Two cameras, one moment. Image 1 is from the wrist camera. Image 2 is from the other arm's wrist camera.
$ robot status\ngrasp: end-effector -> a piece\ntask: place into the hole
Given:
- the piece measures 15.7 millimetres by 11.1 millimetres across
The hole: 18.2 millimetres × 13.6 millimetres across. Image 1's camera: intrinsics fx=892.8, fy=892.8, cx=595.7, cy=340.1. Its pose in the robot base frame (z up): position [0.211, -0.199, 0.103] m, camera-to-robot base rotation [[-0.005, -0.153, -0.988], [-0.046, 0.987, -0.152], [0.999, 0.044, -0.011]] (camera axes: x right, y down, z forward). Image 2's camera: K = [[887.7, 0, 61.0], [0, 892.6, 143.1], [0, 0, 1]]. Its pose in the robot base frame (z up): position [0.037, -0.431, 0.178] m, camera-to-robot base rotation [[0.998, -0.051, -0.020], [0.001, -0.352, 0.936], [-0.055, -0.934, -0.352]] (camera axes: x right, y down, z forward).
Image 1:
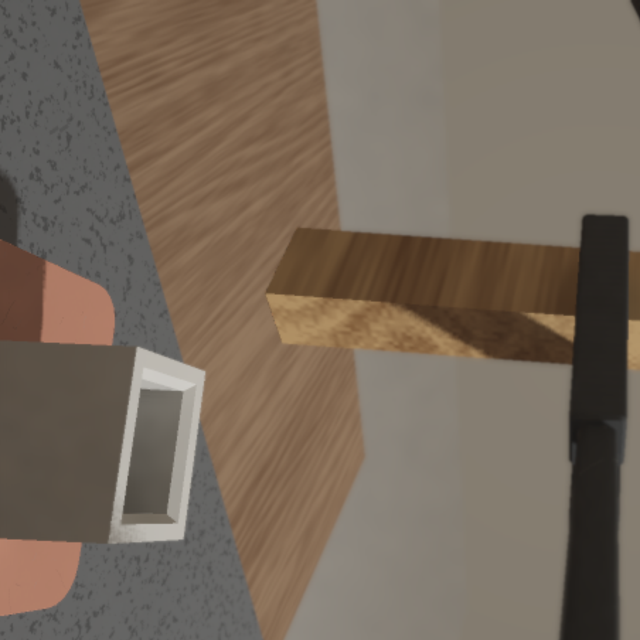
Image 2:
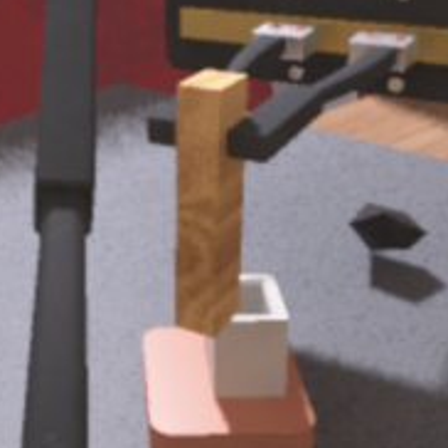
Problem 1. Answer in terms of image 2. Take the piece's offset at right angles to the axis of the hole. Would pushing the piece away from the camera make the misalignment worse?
No
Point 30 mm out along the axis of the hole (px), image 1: (373, 458)
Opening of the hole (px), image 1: (161, 448)
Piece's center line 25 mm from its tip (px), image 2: (209, 232)
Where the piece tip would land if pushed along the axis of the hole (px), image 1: (227, 281)
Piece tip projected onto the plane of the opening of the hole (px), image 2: (207, 352)
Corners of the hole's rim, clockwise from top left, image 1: (146, 377), (191, 391), (175, 514), (127, 514)
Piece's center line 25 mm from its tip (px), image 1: (440, 295)
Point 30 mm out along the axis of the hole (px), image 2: (246, 204)
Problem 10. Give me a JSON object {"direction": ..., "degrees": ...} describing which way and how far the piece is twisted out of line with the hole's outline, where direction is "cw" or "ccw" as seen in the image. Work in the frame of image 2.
{"direction": "cw", "degrees": 32}
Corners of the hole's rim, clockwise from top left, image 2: (217, 281), (262, 280), (273, 312), (225, 313)
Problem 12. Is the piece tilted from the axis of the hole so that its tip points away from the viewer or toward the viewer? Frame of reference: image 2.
Toward
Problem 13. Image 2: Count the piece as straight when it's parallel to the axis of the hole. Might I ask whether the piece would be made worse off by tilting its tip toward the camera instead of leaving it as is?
Yes
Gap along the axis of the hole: 10.1 mm
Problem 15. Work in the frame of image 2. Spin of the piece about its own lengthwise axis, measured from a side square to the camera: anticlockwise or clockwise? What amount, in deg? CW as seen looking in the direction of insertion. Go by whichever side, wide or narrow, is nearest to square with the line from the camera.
Clockwise, 25°
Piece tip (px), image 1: (288, 284)
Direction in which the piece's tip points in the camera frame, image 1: [-1.00, -0.07, 0.04]
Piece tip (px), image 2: (207, 319)
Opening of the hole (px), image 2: (244, 296)
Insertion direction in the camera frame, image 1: [-1.00, -0.04, 0.01]
